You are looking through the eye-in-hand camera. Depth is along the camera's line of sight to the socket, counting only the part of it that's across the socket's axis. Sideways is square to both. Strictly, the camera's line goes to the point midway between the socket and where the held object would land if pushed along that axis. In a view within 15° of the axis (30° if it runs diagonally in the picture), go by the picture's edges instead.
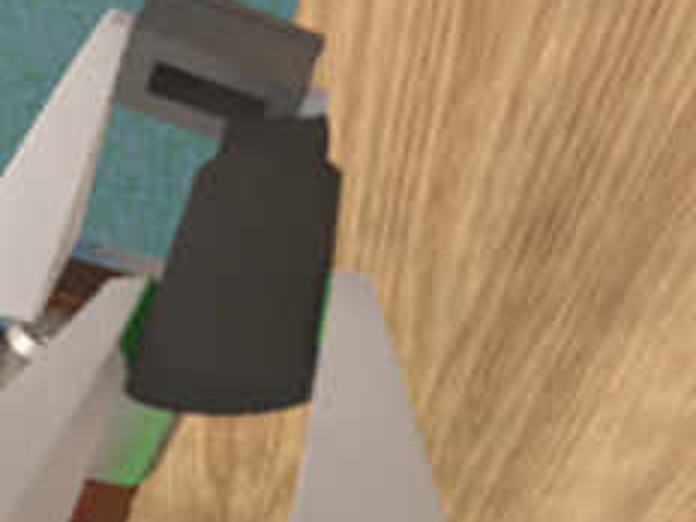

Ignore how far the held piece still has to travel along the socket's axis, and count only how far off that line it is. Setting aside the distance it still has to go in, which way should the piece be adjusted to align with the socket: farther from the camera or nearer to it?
Nearer

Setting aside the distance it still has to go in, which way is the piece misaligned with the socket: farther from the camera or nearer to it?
Farther
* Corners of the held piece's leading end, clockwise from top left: (230, 117), (326, 114), (329, 134), (235, 137)
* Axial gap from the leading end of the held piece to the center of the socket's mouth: 0 mm
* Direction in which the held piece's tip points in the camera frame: [0.00, -0.63, 0.78]
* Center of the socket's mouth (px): (208, 97)

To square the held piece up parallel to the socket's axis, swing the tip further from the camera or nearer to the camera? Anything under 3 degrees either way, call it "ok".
ok
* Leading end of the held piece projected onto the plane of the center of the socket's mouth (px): (280, 125)
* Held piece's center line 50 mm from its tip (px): (243, 291)

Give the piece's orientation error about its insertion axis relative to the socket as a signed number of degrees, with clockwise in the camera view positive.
-28°

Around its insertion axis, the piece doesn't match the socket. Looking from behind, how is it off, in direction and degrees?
Counter-clockwise by 28°
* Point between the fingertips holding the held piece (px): (244, 288)
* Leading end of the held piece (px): (280, 126)
